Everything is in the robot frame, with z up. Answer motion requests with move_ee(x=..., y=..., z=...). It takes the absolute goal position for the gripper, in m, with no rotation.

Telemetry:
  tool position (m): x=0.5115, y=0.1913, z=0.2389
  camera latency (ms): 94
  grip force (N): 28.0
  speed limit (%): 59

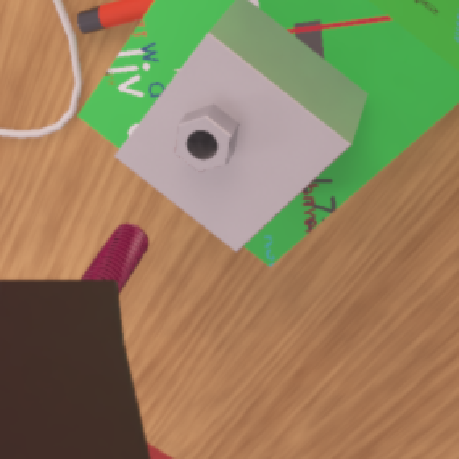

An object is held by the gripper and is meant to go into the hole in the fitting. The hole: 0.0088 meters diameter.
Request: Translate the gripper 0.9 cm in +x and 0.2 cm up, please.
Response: move_ee(x=0.5205, y=0.1913, z=0.2409)
